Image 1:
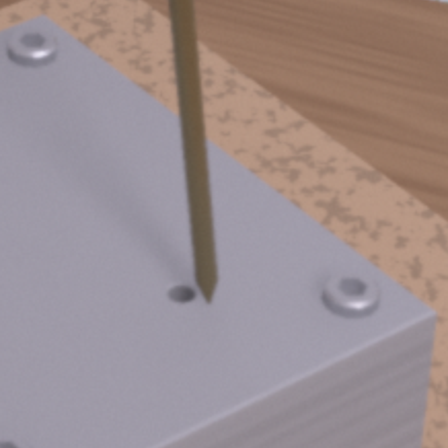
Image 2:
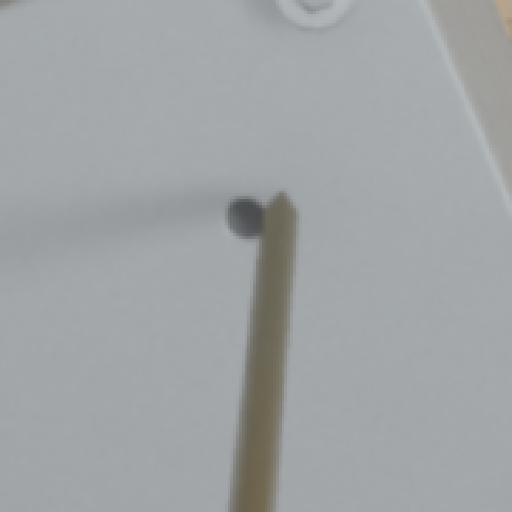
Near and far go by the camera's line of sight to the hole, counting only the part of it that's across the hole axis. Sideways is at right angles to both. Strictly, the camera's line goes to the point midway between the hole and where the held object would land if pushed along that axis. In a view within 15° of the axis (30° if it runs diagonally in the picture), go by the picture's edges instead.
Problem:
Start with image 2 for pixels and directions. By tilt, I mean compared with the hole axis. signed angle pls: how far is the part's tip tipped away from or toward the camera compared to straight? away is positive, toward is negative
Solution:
-5.0°
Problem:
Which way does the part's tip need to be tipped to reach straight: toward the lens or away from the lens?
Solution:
Away from the lens, by 5.0°.
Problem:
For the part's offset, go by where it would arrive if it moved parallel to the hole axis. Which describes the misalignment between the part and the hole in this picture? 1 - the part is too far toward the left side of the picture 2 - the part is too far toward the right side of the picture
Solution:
2
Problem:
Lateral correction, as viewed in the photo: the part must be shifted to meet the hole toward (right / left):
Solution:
Left
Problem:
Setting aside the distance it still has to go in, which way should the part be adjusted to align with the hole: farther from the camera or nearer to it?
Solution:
Farther
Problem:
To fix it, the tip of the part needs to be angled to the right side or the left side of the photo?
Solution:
It needs to be angled to the right side.
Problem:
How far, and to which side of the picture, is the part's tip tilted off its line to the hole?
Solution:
9.0° to the left
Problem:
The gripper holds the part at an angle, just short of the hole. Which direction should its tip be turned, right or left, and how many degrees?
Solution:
Right, 9.0 degrees
